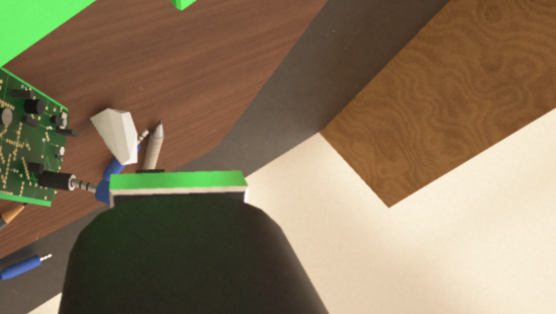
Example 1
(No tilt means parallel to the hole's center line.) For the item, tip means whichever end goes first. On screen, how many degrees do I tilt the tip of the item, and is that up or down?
8°, down
